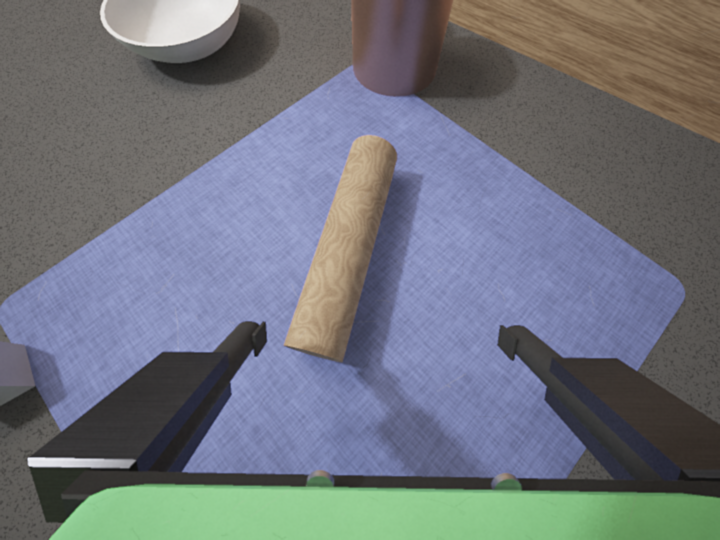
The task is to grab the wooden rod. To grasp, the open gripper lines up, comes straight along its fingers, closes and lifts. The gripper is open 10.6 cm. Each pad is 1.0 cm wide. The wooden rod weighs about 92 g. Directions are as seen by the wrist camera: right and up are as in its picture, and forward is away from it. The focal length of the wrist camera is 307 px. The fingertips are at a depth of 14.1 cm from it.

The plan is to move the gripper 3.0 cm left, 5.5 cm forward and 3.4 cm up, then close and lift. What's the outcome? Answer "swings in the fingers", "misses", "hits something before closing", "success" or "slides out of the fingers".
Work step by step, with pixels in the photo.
Open fingertips: (246, 261) and (412, 263)
Their height above the table: 2.2 cm
Way in: clear.
The fingers overlap it by 2.0 cm from their tips.
Width at the pads: 3.7 cm
Once gripped, the pads press on it about 20° from head-on.
Weight: about 92 g
Center of mass: (347, 241)
The pads can hold that.
Answer: success

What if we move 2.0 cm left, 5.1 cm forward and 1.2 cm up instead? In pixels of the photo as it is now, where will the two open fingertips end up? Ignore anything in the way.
(259, 296) and (428, 298)

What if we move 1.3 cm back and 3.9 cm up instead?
(257, 243) and (512, 247)

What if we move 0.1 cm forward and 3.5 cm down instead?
(267, 407) and (497, 410)
